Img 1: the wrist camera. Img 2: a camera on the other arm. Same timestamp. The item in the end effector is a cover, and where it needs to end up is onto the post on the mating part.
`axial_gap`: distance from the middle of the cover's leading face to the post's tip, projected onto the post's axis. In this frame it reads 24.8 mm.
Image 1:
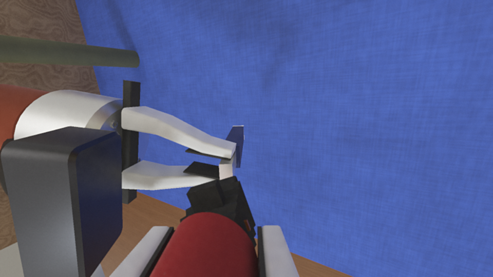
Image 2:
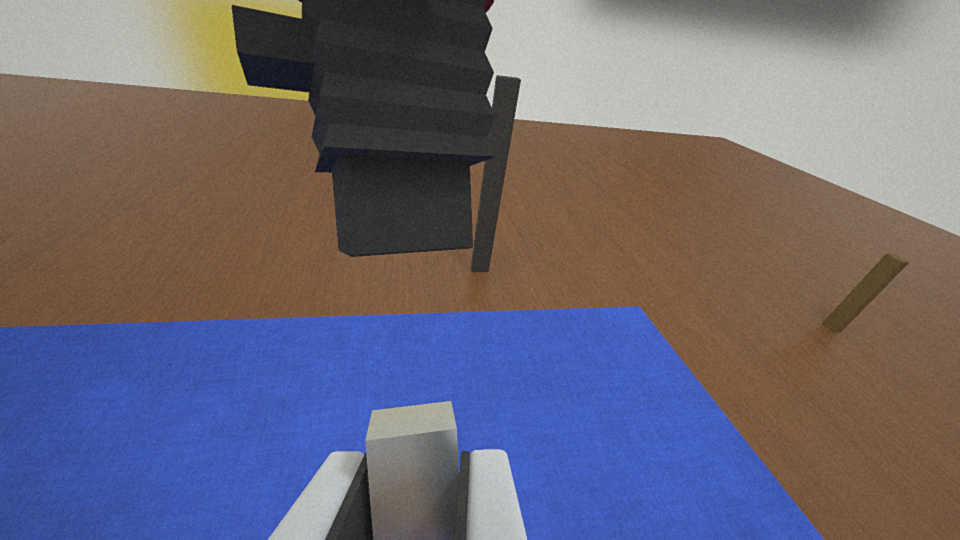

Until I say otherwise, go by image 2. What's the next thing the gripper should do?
Roll the cover 17 deg clockwise, as seen from its tail end. Shift the cover 4.5 mm to the near side. Then guide it straight on.

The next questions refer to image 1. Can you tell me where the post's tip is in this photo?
(226, 173)

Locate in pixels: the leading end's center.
(228, 194)

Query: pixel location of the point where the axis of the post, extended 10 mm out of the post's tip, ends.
(223, 180)

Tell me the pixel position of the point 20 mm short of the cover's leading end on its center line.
(223, 221)

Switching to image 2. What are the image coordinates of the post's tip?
(412, 419)

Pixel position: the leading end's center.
(404, 250)

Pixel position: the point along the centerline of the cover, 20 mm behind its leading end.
(395, 111)

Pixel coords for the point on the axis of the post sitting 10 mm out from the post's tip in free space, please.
(408, 354)

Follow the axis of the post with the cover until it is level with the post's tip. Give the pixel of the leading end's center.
(413, 404)

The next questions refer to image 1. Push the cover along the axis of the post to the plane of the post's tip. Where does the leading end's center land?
(233, 173)
